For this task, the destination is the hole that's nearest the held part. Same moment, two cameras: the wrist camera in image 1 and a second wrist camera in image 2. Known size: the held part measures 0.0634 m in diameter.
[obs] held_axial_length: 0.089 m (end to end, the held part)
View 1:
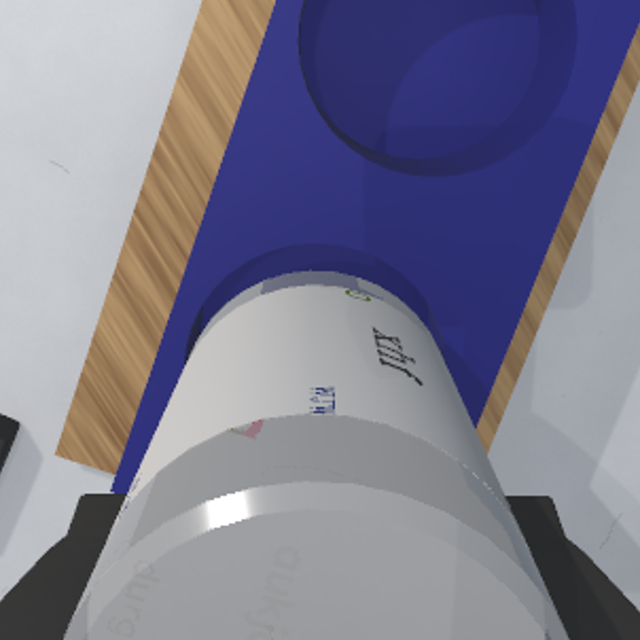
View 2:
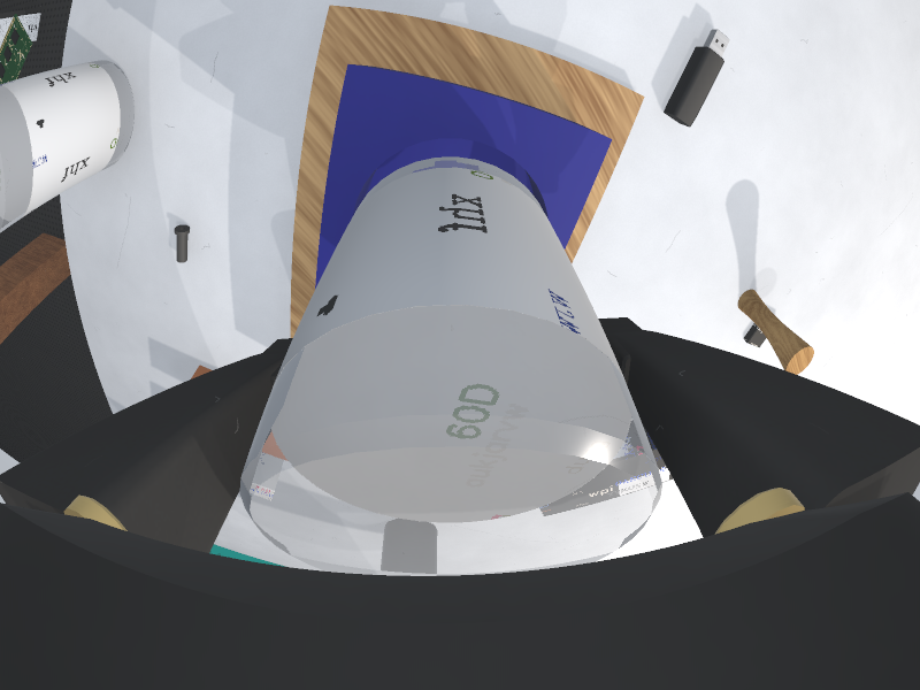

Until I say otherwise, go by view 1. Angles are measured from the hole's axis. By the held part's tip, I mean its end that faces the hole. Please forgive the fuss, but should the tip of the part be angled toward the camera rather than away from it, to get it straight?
Yes
